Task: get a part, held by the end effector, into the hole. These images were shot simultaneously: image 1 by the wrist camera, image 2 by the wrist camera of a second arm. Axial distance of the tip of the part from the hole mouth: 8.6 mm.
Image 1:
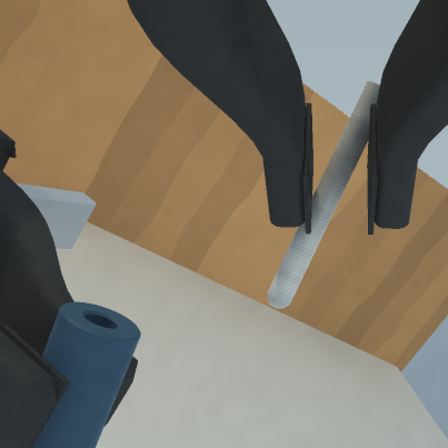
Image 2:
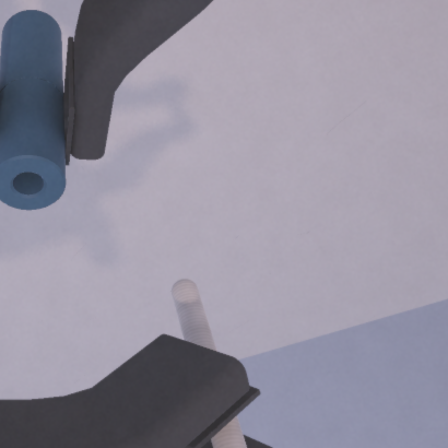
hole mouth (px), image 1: (102, 319)
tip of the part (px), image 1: (274, 307)
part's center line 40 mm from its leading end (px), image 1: (365, 116)
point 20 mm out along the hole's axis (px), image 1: (145, 207)
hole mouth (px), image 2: (28, 185)
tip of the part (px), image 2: (181, 281)
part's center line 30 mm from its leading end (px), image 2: (224, 428)
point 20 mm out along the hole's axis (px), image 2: (26, 273)
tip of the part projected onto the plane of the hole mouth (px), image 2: (176, 247)
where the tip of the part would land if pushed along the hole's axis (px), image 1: (257, 345)
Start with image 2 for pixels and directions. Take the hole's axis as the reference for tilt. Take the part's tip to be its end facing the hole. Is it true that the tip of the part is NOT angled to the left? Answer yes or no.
no
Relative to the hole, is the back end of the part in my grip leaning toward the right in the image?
Yes
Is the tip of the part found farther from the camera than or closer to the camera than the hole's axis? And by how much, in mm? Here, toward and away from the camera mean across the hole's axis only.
farther, 19.8 mm
